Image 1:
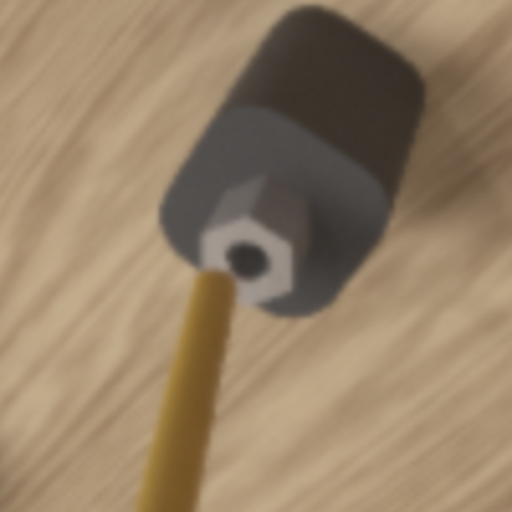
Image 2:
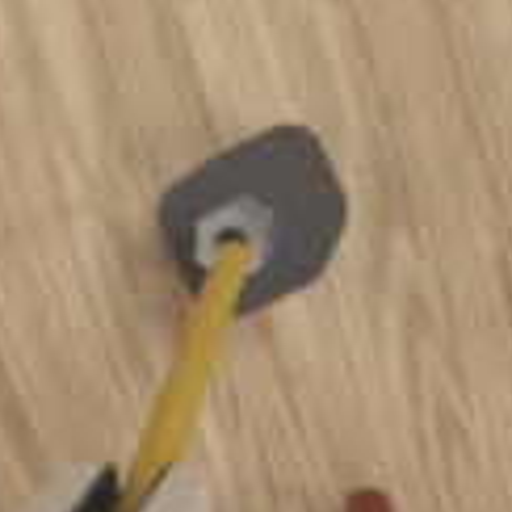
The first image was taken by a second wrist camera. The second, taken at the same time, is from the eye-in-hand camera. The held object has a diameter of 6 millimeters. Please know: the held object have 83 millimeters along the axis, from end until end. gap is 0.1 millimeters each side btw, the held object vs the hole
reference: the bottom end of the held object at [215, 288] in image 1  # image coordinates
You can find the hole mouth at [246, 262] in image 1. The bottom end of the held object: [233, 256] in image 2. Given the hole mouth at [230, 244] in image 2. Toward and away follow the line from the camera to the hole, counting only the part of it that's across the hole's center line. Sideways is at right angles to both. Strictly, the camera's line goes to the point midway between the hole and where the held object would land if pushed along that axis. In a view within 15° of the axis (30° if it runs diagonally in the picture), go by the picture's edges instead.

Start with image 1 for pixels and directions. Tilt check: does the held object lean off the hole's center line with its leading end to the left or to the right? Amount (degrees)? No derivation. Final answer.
5 degrees left
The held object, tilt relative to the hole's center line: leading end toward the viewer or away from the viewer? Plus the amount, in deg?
10 degrees away
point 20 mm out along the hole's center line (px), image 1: [210, 342]
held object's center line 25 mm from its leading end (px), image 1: [194, 380]
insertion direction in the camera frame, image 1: [0.03, -0.43, 0.90]
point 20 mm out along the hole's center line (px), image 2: [207, 269]
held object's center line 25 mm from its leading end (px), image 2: [207, 323]
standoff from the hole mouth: 10.9 mm
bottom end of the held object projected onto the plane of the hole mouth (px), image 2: [244, 243]
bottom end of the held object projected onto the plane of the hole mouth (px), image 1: [235, 247]
